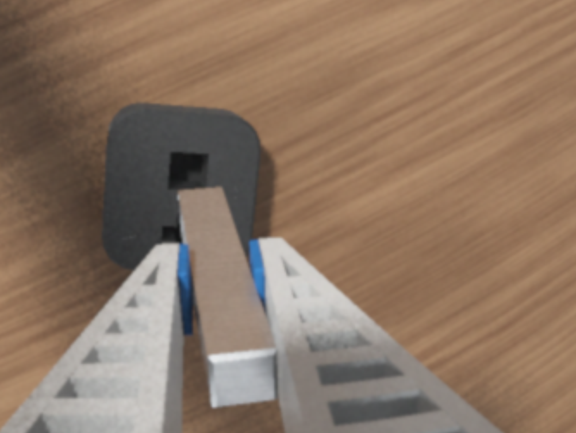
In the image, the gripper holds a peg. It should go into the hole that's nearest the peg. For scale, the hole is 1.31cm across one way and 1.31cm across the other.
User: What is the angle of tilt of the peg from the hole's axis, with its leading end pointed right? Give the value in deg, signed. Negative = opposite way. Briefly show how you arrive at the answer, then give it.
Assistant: Leading end at (200, 207)
50 mm back along its center line: (225, 309)
If it were straight, that would be at (233, 276)
The difference has a component of 8.0 px left
At about 5.07 px/mm, that's 8.0 / 5.07 = 1.6 mm
Its rear end leans asin(1.6 / 50) = 2° that way, so its leading end points right
Final answer: 2

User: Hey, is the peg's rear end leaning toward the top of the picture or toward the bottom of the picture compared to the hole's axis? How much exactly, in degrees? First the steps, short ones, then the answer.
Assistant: Leading end at (200, 207)
50 mm back along its center line: (225, 309)
If it were straight, that would be at (233, 276)
The difference has a component of 33.6 px toward the bottom of the picture
At about 4.64 px/mm, that's 33.6 / 4.64 = 7.2 mm
Its rear end leans asin(7.2 / 50) = 8° that way, so its leading end points toward the top of the picture
Final answer: Down, 8°

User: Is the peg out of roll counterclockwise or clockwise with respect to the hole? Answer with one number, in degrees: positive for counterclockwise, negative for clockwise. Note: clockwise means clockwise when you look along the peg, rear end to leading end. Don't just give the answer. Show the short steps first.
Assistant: Across its leading end, its midline runs from (182, 209) to (219, 205)
Matched to the hole, that would run from (182, 206) to (219, 208)
So it's rolled about 9° counterclockwise
Final answer: 9

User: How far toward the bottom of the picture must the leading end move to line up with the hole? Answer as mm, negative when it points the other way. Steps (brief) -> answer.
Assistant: Leading end at (200, 207), hole at (188, 171)
Gap along the axis ≈ 45.9 mm
Pushed straight in, it lands at (183, 170)
Its miss has a component of 1.3 px toward the top of the picture
Scale that way ≈ 2.9 px/mm
Offset = 1.3 / 2.9 = 0.4 mm
Final answer: 0.4
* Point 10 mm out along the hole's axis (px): (191, 178)
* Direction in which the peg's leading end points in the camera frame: [-0.20, -0.26, 0.94]
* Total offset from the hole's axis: 1.5 mm
